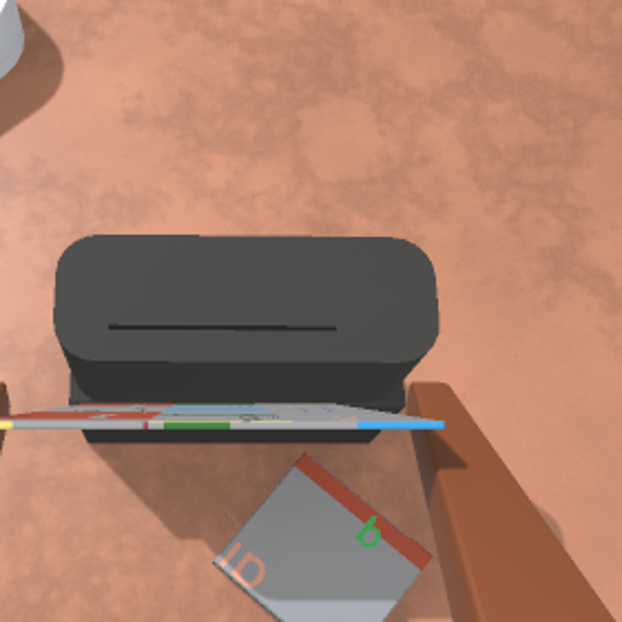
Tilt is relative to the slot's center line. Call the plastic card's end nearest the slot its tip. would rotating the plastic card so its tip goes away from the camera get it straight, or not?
no
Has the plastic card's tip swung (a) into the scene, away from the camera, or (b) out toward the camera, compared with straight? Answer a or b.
a
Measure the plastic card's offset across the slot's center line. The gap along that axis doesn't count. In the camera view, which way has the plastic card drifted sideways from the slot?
To the left
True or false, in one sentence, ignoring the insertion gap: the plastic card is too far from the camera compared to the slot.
False, it is not too far from the camera.
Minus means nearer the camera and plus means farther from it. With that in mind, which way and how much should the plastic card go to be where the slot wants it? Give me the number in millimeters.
+23 mm
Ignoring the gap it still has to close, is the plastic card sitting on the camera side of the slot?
Yes
